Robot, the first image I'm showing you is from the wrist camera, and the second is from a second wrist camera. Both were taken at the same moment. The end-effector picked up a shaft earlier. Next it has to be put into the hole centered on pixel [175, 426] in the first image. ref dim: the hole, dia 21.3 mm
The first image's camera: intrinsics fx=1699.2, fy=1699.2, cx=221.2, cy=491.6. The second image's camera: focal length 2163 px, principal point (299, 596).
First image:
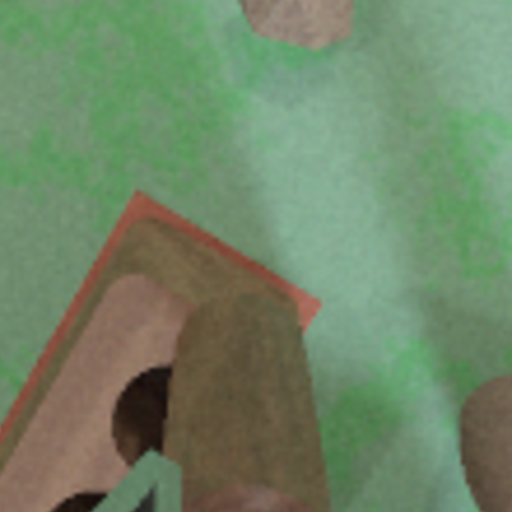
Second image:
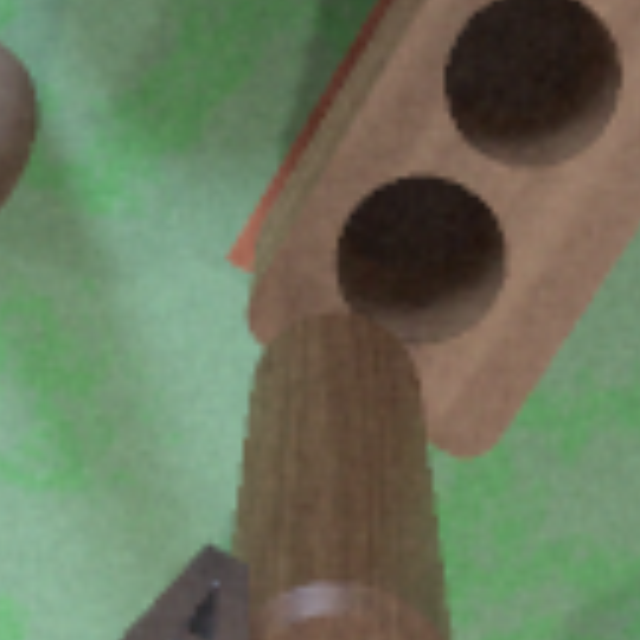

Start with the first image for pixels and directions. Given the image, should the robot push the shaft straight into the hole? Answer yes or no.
No. Shift the shaft 9.7 mm left and 15.0 mm farther from the camera. Then guide it straight in.
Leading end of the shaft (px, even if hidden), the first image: (240, 354)
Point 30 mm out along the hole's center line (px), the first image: (168, 491)
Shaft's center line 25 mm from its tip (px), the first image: (241, 400)
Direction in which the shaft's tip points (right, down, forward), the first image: [0.00, -0.34, 0.94]
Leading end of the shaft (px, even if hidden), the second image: (335, 390)
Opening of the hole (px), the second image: (421, 261)
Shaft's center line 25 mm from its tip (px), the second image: (335, 454)
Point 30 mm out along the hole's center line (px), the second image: (432, 319)
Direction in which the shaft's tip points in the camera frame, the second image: [0.01, -0.37, 0.93]
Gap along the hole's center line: 7.4 mm
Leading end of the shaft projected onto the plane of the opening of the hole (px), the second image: (335, 374)
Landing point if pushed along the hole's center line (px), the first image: (240, 341)
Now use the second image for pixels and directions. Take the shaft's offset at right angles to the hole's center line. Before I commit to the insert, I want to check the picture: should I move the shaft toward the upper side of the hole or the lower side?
Move it toward the upper side in the picture.
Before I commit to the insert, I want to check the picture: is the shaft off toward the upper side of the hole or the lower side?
It's off toward the lower side in the picture.
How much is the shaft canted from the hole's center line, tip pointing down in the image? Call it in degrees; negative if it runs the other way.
-1
